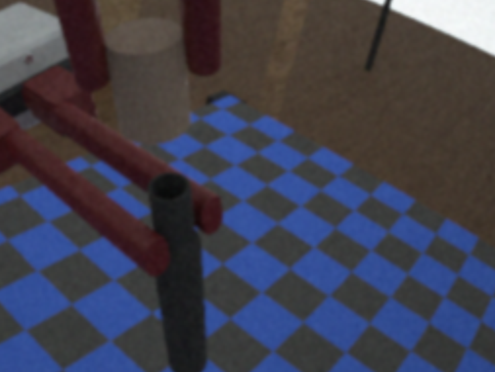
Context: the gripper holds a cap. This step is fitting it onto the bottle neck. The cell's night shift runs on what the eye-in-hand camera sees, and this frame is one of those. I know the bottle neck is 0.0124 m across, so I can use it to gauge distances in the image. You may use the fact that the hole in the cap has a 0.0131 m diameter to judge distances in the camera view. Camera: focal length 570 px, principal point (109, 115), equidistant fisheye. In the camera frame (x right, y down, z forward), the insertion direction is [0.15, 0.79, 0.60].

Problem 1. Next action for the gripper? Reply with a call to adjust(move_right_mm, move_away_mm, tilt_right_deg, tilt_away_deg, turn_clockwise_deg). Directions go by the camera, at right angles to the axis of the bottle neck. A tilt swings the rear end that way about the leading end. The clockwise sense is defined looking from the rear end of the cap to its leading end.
adjust(1.6, 1.8, 0, -3, 0)
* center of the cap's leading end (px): (154, 122)
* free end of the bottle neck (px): (169, 186)
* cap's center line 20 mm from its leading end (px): (146, 53)
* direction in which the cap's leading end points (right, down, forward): [0.15, 0.82, 0.56]
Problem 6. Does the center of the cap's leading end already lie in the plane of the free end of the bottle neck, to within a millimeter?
no
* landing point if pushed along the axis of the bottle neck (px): (163, 191)
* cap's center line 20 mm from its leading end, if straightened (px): (145, 55)
